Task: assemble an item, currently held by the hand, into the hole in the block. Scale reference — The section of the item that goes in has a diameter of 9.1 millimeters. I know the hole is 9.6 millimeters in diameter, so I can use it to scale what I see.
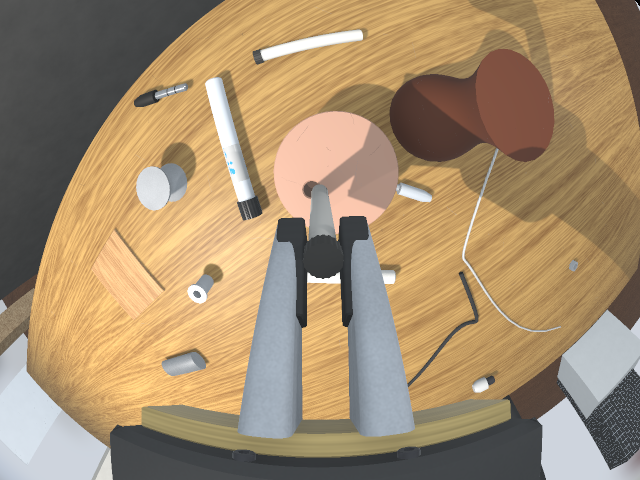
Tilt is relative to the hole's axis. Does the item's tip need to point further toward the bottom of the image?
Yes
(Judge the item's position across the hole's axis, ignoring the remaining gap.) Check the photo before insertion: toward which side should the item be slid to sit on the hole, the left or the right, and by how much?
The left, 4.4 mm
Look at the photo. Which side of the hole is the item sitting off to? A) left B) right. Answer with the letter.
B
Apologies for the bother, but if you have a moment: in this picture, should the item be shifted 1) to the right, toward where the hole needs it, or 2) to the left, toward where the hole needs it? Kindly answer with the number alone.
2
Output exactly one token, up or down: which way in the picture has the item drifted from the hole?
down
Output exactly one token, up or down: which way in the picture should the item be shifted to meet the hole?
up
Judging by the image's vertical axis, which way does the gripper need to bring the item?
Up
